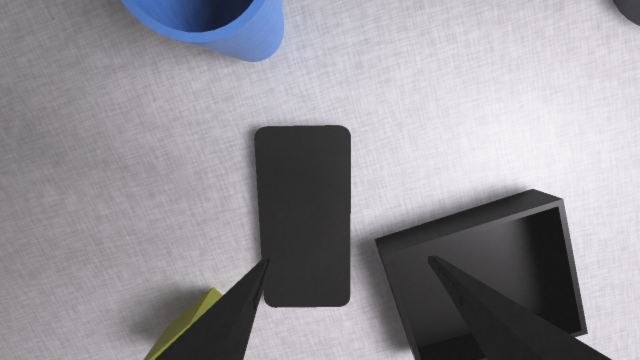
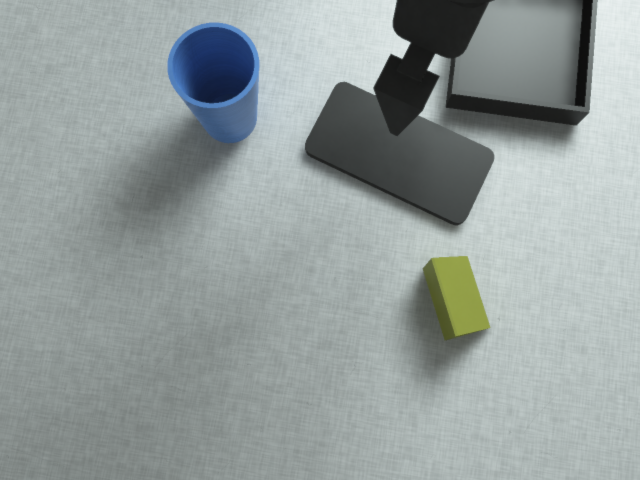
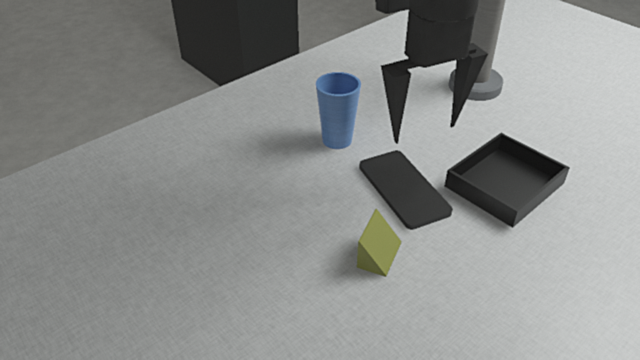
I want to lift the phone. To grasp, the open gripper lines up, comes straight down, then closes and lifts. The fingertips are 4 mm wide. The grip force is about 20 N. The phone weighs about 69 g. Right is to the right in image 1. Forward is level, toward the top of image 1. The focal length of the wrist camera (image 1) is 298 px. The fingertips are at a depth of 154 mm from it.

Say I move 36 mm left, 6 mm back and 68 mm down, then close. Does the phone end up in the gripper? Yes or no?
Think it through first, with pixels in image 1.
Open fingertips: [237, 225] and [346, 224]
Their height above the table: 13 mm
Way in: clear.
Between the pads: nothing. They close 4 mm short of it.
Answer: No
